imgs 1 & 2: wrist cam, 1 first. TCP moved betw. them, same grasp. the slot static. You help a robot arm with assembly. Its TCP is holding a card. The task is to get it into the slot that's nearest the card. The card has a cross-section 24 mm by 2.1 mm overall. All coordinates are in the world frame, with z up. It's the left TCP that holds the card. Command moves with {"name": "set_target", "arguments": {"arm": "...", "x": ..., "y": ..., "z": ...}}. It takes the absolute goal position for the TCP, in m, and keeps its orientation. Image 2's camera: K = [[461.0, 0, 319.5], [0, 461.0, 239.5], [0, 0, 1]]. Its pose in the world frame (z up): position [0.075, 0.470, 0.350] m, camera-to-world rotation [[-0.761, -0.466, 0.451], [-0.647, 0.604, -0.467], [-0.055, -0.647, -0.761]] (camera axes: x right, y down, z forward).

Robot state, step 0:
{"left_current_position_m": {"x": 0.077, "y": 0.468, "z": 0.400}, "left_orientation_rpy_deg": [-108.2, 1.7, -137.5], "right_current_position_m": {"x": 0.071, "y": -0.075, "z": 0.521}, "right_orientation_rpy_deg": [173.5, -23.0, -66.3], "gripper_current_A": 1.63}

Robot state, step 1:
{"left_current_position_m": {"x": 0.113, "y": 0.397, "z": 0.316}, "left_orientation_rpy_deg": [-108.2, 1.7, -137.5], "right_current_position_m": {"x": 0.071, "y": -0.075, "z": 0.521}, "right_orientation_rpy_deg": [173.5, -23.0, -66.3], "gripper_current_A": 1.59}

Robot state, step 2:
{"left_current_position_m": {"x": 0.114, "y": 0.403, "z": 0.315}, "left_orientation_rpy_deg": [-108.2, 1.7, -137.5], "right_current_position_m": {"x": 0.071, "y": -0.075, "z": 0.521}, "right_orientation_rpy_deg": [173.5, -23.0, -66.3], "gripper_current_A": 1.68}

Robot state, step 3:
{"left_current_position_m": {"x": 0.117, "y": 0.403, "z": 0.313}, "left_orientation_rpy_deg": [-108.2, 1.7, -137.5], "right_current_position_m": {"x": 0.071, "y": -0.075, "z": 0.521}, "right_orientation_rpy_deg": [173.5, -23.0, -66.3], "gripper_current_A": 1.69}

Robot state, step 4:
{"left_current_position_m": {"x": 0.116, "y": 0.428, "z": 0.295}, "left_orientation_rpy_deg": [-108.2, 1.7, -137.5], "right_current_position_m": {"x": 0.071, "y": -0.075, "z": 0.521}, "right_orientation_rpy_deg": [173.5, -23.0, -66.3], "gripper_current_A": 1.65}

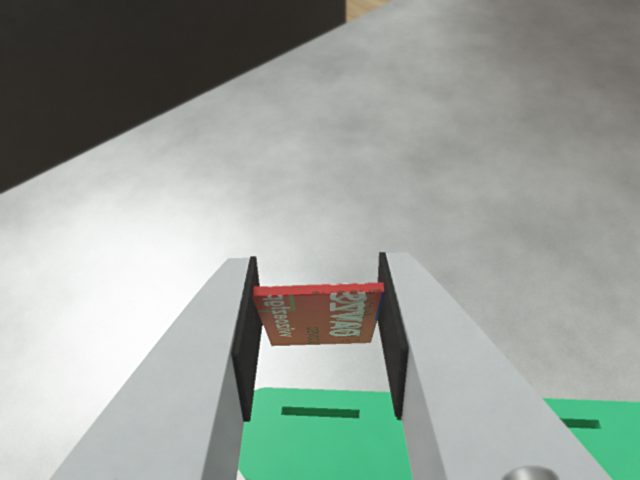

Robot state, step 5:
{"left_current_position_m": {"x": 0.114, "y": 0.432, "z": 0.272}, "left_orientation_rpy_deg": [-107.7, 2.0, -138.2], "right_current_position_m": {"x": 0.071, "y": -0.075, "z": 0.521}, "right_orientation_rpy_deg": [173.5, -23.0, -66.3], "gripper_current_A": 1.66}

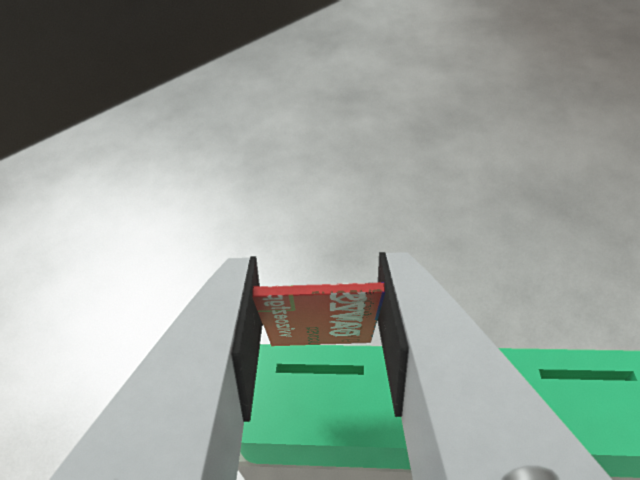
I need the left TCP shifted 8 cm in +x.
{"name": "set_target", "arguments": {"arm": "left", "x": 0.194, "y": 0.432, "z": 0.272}}
